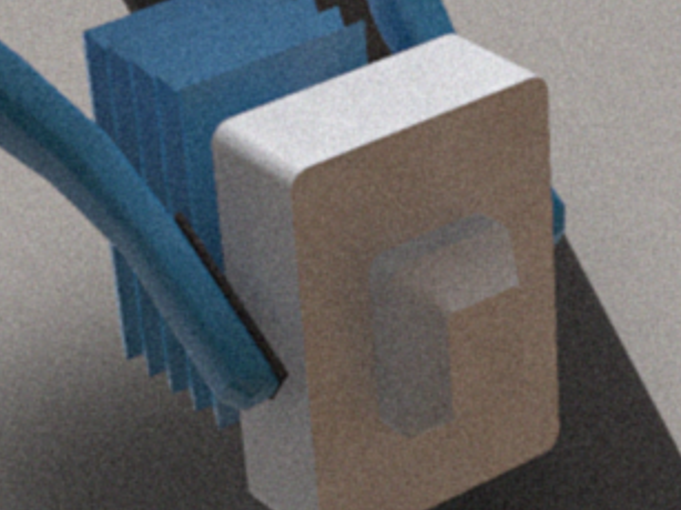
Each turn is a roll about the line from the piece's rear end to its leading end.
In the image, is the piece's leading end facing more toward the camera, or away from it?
toward
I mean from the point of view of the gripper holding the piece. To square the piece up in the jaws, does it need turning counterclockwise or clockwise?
clockwise
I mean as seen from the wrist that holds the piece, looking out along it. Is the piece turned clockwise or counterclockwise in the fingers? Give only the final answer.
counterclockwise
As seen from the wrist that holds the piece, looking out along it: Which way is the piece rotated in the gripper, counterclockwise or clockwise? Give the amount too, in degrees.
counterclockwise, 5°
